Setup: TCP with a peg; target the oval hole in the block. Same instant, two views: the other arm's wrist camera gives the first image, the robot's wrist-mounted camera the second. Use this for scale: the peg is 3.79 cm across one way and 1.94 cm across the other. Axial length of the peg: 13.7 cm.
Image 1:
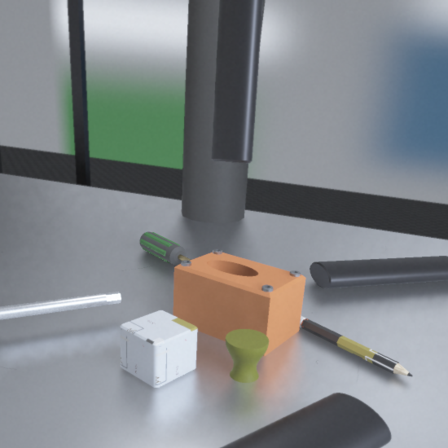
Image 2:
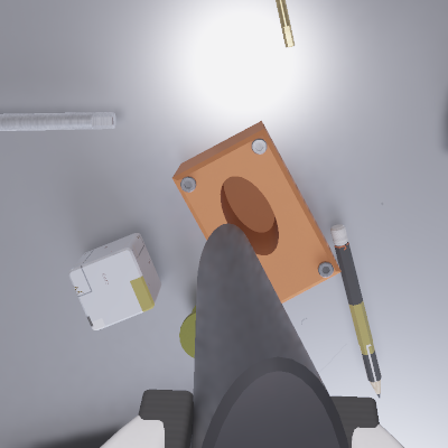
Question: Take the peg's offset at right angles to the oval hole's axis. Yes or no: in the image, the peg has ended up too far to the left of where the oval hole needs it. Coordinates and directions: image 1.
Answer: Yes
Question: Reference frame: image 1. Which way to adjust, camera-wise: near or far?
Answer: Far.
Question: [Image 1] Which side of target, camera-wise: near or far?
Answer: Near.
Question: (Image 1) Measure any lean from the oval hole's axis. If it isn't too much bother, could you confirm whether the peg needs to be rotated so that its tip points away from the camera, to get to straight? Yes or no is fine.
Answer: Yes
